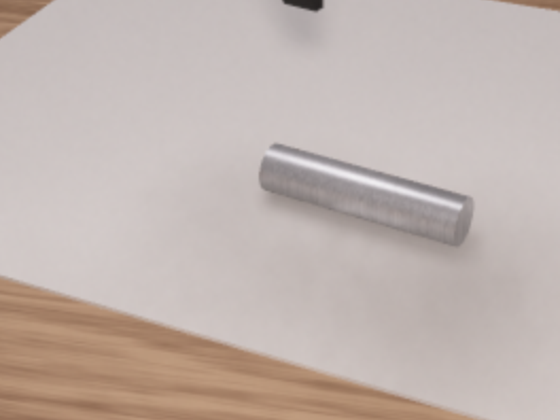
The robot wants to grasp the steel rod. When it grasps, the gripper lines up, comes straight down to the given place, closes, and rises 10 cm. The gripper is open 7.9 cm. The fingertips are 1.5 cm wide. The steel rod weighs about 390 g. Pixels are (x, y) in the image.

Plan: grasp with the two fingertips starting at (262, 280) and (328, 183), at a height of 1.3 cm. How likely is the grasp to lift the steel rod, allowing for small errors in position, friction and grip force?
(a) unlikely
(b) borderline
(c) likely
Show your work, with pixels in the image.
Way in: a finger hits the steel rod at (342, 167).
Answer: a
